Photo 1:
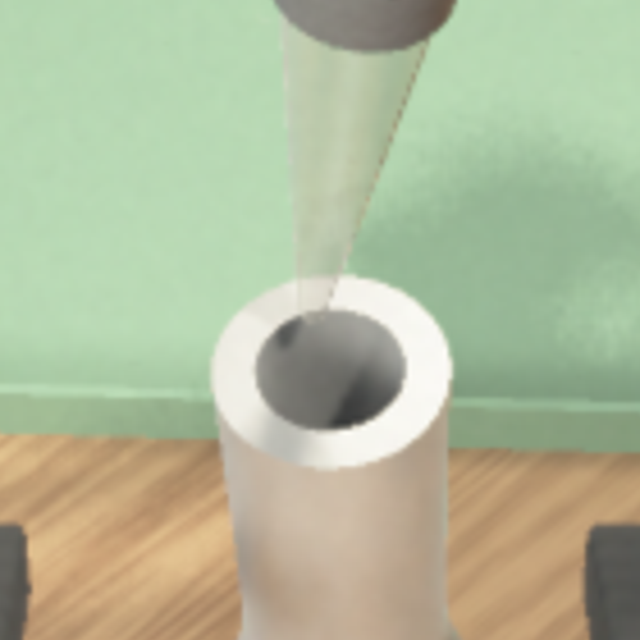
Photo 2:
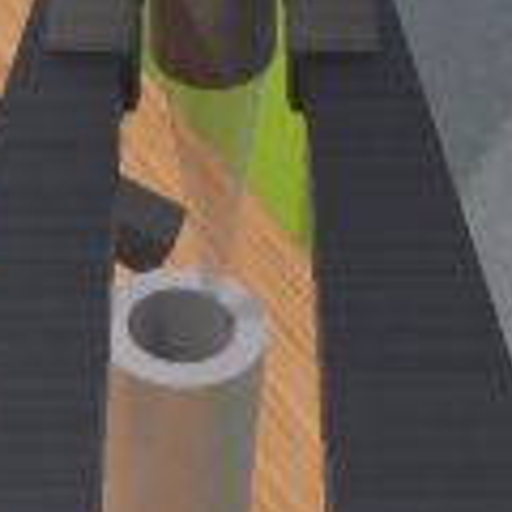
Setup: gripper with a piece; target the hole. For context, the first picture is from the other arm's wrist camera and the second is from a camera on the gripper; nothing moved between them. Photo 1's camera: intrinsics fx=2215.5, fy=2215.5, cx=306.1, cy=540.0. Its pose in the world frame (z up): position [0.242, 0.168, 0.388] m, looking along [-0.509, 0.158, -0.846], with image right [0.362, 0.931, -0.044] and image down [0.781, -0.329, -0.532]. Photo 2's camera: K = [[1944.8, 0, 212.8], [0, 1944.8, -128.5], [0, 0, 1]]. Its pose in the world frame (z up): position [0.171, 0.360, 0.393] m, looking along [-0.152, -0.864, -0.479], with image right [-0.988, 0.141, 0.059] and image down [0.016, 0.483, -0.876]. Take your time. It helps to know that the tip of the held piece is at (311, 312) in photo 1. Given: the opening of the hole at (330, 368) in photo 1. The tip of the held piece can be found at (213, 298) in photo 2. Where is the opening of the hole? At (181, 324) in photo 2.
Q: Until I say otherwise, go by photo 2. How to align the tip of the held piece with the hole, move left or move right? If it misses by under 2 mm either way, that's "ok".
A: left
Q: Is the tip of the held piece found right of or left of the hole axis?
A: right
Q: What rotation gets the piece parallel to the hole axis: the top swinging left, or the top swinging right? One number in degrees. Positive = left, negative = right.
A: -3
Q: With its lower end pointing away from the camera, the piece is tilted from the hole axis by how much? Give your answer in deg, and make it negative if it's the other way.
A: +7
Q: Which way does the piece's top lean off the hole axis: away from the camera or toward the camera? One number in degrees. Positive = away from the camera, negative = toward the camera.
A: -7
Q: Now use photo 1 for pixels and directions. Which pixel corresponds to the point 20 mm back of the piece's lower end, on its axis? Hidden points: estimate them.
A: (337, 143)
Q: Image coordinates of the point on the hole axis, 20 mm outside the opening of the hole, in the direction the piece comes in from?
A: (320, 200)
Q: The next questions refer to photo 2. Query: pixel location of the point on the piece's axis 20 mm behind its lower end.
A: (213, 164)
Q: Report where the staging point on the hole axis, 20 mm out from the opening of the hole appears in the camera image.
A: (191, 177)
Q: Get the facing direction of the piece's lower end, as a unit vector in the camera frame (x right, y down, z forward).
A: [0.00, 0.81, 0.58]
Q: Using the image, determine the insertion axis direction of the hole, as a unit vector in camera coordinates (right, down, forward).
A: [-0.06, 0.88, 0.48]
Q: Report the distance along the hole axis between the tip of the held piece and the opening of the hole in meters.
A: 0.003 m
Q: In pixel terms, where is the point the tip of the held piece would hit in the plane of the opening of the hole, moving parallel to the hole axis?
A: (211, 322)
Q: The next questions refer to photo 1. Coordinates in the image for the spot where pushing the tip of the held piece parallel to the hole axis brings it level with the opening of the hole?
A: (313, 338)
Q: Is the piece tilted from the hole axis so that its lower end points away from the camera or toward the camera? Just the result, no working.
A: away
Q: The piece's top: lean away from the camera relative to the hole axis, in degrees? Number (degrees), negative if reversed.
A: -2
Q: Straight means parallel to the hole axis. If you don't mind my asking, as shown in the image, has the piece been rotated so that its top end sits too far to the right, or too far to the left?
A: Its top end sits 8° too far to the right.
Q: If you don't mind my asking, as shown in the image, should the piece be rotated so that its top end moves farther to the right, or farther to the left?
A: Its top end should move 8° farther to the left.
